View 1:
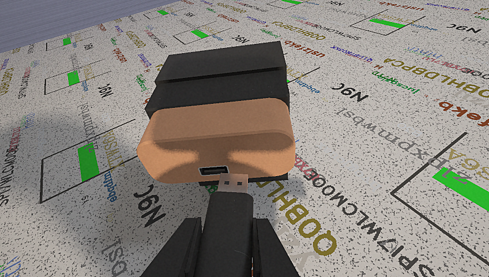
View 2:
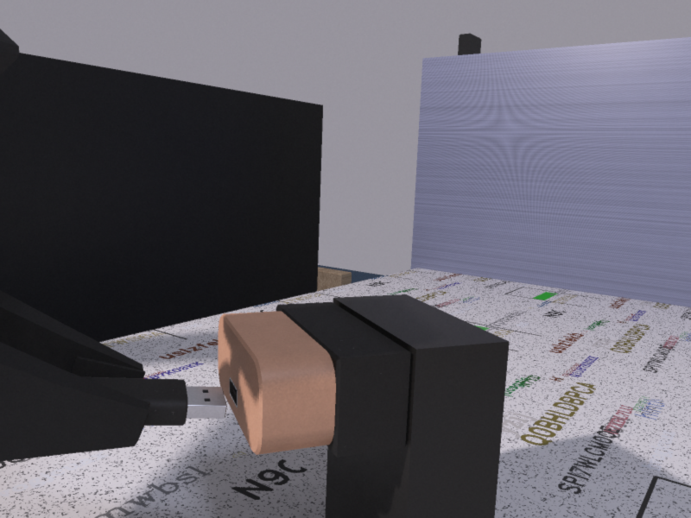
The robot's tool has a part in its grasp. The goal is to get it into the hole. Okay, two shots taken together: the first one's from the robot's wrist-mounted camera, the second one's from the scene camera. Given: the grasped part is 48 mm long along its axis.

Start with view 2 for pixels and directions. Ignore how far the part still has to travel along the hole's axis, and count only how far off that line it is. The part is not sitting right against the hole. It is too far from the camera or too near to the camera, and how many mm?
Too near to the camera, by 9 mm.
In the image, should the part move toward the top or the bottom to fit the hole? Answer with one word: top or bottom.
top
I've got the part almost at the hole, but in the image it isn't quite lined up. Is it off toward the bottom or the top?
bottom
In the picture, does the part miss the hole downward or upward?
It misses downward in the picture.
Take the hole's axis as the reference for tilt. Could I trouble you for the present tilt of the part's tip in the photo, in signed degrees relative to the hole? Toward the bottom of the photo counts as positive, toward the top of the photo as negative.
+7°
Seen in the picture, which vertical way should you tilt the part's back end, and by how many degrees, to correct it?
Down, 7°
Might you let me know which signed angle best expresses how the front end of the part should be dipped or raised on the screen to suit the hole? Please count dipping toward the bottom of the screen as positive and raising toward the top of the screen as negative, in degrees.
-7°
